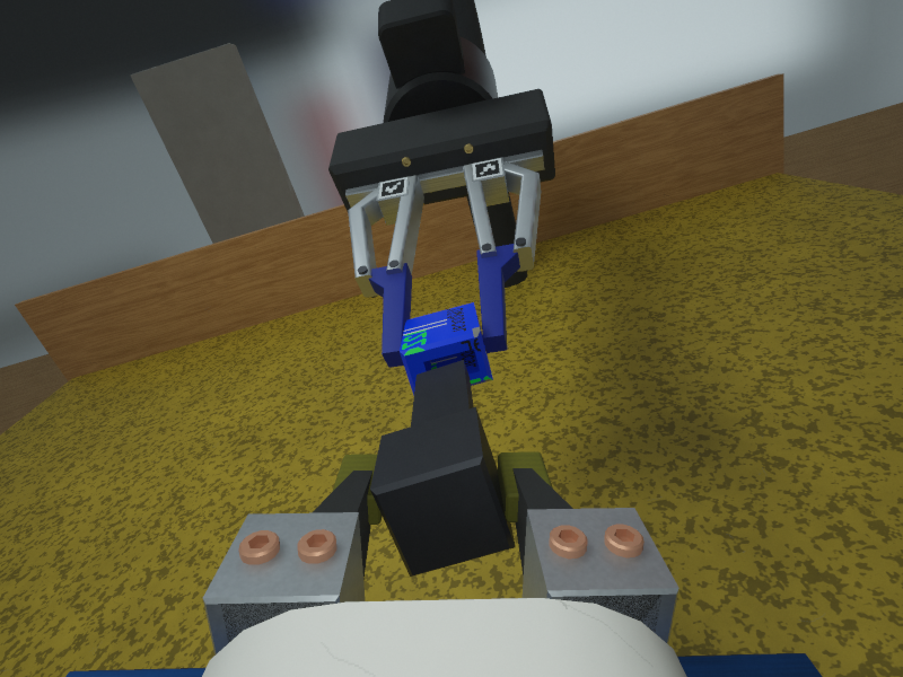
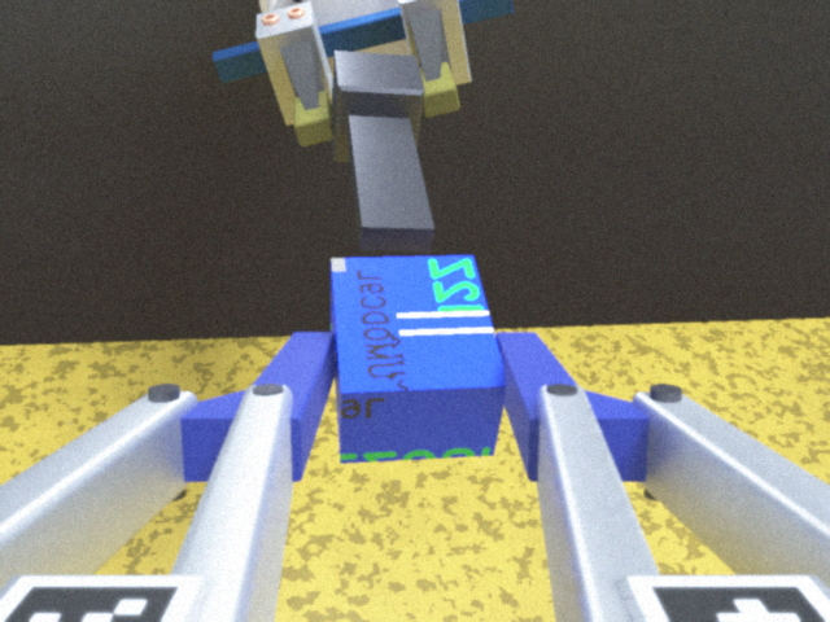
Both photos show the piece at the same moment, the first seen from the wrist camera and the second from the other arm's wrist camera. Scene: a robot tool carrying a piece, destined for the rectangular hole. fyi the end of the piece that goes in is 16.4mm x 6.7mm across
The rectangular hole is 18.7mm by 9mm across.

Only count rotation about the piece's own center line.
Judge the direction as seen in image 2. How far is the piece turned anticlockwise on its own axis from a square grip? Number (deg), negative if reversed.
-18
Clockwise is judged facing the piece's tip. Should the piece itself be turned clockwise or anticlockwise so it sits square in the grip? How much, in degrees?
anticlockwise, 18°
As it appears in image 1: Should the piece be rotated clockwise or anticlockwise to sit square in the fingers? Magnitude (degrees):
clockwise, 18°
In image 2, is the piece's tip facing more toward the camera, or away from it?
toward
